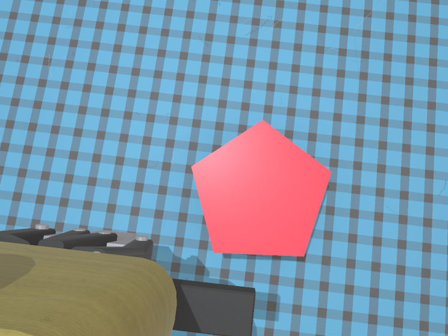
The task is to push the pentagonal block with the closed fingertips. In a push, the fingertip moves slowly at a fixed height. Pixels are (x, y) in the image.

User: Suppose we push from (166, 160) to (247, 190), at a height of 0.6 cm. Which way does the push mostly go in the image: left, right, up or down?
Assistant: right

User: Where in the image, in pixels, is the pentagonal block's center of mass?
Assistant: (259, 192)

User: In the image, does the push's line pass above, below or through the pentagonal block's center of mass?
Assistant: Through it

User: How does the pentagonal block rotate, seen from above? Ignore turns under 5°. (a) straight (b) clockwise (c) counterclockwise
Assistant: a
